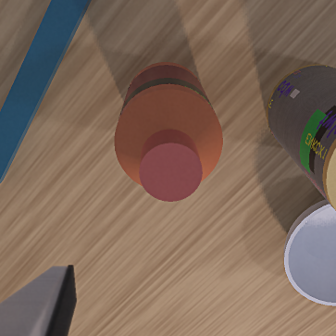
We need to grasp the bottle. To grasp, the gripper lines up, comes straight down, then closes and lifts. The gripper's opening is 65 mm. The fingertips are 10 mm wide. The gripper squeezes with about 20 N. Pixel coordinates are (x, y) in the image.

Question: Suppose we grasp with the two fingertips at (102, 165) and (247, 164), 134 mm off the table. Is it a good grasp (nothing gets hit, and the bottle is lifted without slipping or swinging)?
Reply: Yes.
